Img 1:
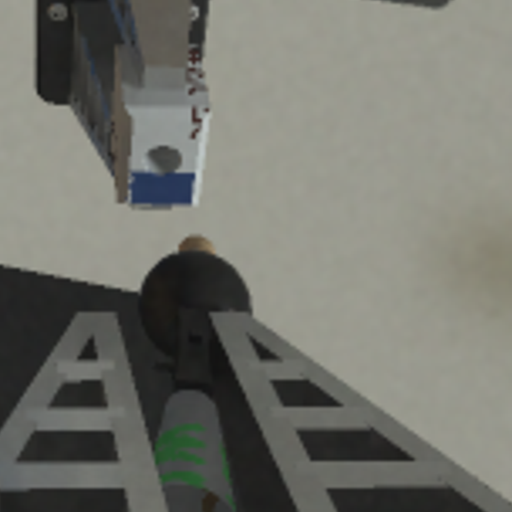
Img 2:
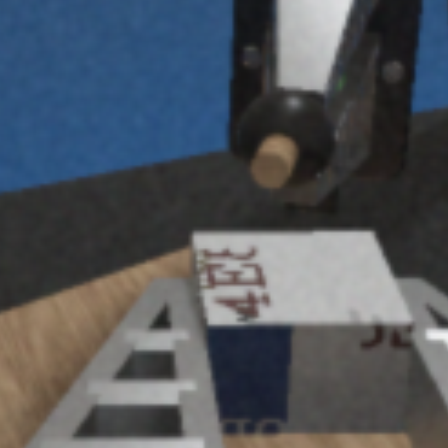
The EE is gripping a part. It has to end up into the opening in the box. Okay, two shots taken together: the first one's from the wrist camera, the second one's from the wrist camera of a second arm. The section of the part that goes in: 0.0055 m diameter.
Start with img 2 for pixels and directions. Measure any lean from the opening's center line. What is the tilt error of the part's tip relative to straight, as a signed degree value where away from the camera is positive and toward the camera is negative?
-15°
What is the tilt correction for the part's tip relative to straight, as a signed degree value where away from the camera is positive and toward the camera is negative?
+15°
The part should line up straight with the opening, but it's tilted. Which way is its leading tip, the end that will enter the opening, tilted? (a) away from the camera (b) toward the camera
b
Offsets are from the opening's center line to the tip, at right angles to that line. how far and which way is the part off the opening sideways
3 mm right
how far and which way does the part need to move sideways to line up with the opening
3 mm left
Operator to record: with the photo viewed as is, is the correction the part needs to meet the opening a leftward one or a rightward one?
Leftward
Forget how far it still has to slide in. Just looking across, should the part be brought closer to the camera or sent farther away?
farther away
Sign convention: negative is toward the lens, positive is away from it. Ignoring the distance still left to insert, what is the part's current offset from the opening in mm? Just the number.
-2
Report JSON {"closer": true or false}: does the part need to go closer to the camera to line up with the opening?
{"closer": false}
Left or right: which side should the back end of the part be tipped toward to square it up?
Left
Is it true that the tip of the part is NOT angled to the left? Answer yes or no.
no
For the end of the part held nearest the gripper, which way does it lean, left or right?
right
